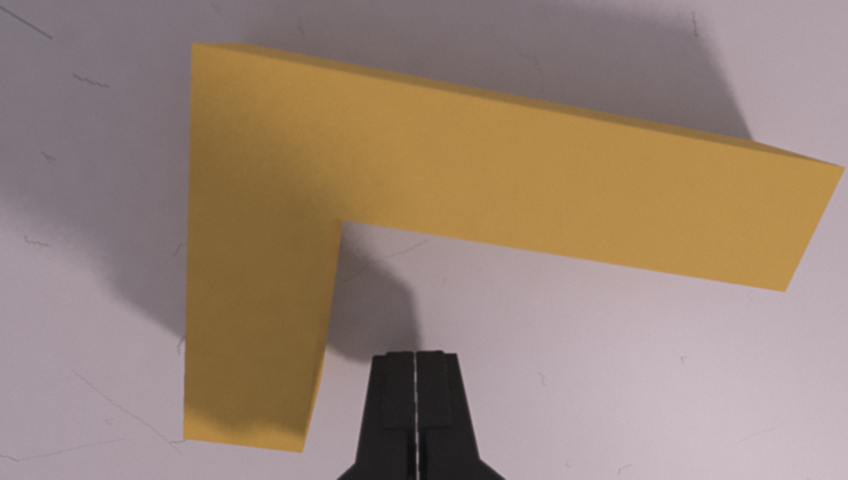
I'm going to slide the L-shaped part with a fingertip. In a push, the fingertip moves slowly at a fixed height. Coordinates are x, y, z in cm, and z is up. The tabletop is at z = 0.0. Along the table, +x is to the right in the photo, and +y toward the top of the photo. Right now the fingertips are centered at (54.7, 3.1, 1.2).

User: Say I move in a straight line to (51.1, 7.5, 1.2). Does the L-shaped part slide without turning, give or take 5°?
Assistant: No.

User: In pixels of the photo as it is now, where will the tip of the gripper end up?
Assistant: (263, 228)
